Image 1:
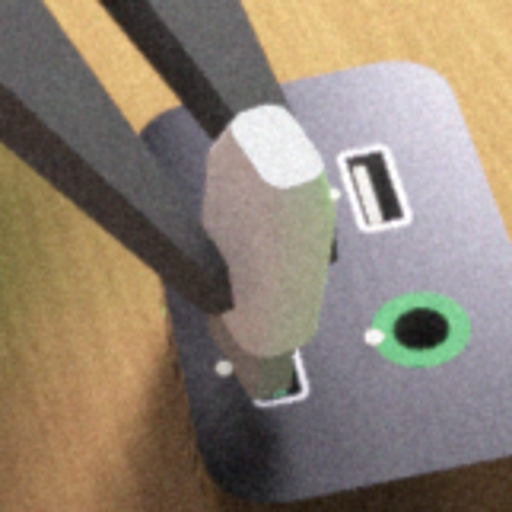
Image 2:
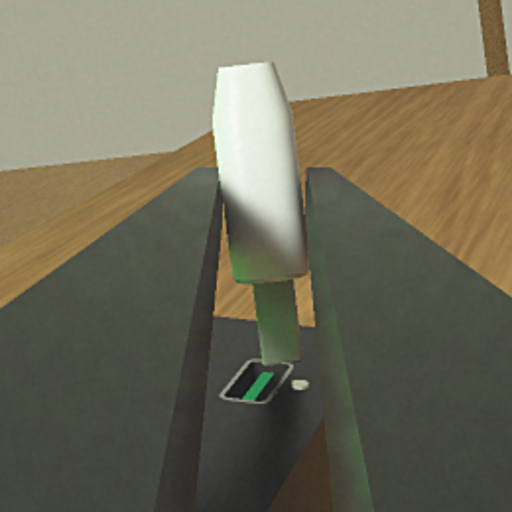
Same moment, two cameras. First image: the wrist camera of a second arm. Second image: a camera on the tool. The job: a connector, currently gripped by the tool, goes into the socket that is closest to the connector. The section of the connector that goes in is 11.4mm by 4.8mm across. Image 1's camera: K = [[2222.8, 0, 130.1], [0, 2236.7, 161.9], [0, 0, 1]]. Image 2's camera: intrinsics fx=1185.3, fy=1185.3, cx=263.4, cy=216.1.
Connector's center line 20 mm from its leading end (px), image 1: [263, 243]
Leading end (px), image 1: [248, 357]
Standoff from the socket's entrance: 3.3 mm
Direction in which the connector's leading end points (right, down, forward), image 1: [-0.04, 0.66, 0.75]
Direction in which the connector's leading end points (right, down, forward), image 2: [0.12, 0.98, 0.12]
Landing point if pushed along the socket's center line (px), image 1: [251, 377]
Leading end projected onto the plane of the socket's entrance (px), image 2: [282, 377]
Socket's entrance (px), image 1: [271, 360]

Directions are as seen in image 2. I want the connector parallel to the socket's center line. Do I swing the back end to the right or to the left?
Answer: Right

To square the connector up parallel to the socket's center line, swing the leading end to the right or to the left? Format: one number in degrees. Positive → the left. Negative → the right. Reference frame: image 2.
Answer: 7
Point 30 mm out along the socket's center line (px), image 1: [244, 171]
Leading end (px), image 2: [282, 352]

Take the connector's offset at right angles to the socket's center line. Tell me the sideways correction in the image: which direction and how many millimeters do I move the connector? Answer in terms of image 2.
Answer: Left, 3.1 mm

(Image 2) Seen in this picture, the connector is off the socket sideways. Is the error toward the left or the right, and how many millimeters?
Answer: Toward the right, 3.1 mm
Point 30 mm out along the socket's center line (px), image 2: [257, 141]

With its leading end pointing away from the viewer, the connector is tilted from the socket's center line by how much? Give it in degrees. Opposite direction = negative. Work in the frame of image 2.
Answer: -9
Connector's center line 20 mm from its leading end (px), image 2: [262, 192]

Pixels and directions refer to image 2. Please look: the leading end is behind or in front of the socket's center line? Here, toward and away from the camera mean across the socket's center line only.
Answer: Behind

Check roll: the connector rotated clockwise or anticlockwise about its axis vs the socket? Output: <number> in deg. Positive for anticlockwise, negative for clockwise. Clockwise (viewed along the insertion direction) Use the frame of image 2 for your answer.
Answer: 17
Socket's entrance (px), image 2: [257, 380]
